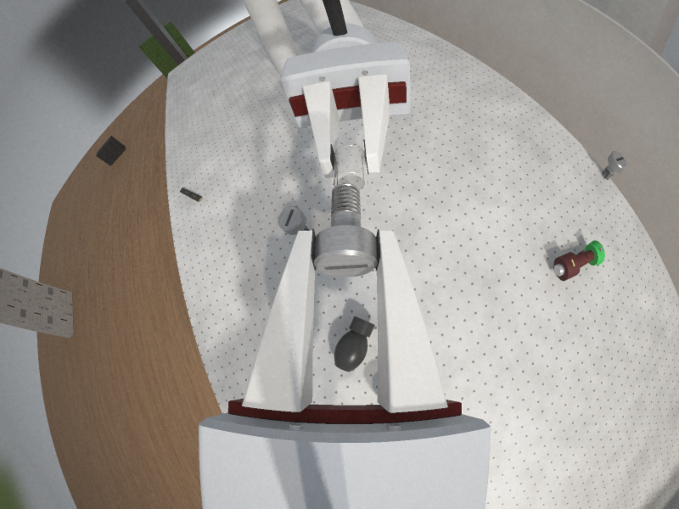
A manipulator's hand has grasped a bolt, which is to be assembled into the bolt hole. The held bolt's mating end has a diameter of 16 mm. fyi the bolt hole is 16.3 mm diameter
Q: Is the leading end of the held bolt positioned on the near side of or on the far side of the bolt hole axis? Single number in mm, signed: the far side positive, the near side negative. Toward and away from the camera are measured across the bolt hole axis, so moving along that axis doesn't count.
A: -4.9

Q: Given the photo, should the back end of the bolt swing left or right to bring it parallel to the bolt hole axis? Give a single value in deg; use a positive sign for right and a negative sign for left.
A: 1

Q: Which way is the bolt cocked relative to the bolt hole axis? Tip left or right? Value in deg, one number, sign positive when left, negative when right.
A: -1

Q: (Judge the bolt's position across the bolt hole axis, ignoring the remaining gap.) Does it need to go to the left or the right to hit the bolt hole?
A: right

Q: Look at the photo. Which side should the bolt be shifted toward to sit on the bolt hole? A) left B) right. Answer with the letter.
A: B

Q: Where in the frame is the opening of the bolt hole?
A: (350, 184)

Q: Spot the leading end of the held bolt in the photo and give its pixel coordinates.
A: (345, 191)

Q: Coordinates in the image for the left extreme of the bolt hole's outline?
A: (336, 184)

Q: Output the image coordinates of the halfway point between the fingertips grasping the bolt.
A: (345, 237)

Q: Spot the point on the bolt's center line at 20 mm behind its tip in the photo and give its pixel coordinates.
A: (345, 221)

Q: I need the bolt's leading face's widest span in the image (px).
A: 26

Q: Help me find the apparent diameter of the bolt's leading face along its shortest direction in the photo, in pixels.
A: 16

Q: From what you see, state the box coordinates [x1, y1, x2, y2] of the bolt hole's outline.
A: [337, 175, 364, 192]

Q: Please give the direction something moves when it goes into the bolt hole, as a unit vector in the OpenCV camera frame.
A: [0.00, -0.91, 0.41]

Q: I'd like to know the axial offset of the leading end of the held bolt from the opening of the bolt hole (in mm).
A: 9.6

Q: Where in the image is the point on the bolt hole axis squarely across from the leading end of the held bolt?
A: (351, 196)

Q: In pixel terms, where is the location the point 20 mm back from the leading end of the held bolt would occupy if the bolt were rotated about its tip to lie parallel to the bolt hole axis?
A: (346, 221)

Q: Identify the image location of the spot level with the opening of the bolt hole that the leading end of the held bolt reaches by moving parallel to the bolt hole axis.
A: (345, 178)
